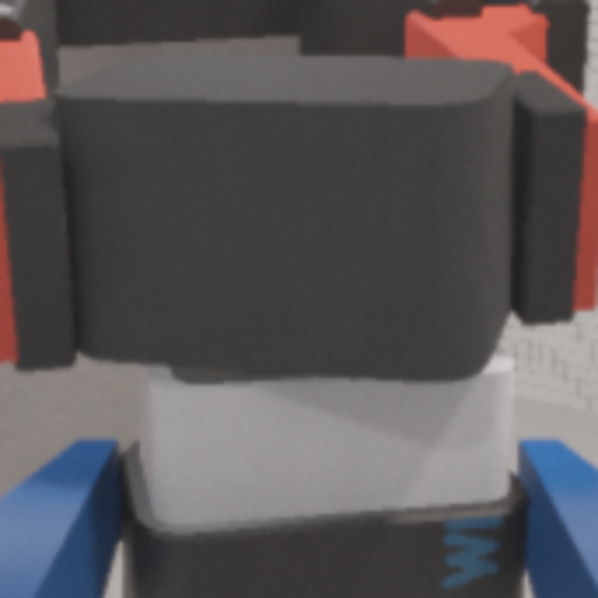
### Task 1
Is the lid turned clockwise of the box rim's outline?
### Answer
Yes.

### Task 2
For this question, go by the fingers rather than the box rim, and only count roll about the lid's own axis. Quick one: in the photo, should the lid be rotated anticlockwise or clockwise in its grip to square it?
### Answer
It should be rotated anticlockwise in its grip.

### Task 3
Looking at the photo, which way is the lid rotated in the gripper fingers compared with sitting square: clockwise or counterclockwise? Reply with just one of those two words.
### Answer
clockwise

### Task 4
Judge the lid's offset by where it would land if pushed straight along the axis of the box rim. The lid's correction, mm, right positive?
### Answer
2.6 mm

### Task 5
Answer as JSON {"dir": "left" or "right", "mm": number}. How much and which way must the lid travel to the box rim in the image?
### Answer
{"dir": "right", "mm": 2.6}

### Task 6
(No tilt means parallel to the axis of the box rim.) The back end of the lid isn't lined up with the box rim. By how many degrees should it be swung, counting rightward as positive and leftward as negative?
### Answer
+2°

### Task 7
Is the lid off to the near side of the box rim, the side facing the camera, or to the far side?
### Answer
near

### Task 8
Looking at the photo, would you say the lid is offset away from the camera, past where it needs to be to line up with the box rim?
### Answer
No

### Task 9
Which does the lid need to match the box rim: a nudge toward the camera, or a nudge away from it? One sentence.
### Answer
It needs a nudge away from the camera.
